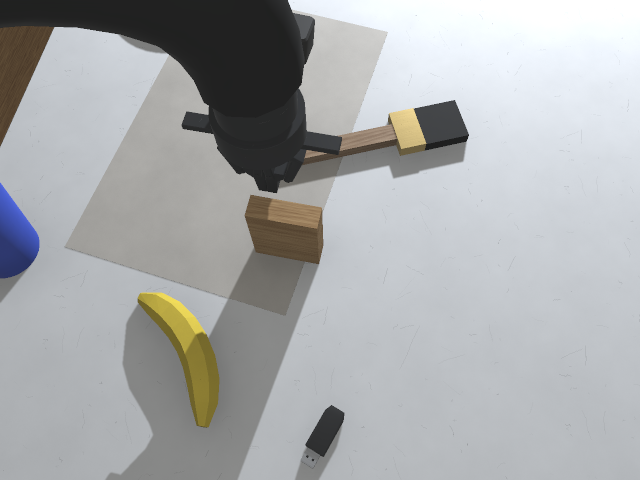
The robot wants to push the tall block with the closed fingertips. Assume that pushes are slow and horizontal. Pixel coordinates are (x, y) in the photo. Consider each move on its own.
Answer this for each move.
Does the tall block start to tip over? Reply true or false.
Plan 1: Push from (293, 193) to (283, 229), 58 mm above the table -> true
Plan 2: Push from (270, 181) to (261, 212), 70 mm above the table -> true
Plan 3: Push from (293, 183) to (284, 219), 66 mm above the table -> true
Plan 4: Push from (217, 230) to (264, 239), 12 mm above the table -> false
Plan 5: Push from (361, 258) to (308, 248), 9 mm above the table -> false
